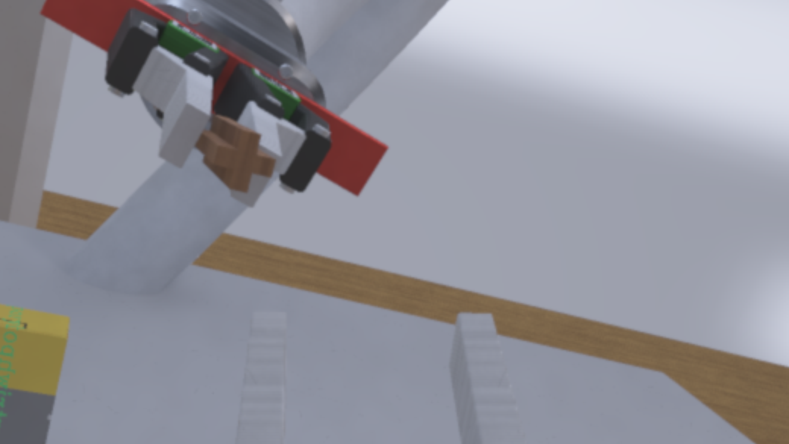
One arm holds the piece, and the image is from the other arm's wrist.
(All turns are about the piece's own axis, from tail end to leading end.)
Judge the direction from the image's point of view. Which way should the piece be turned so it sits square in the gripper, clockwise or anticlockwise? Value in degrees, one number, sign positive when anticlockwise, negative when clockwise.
-16

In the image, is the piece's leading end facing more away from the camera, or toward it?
Toward

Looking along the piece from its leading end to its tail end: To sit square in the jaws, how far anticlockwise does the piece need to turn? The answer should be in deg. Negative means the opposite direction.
-16

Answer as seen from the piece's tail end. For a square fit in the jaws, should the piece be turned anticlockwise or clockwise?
Anticlockwise
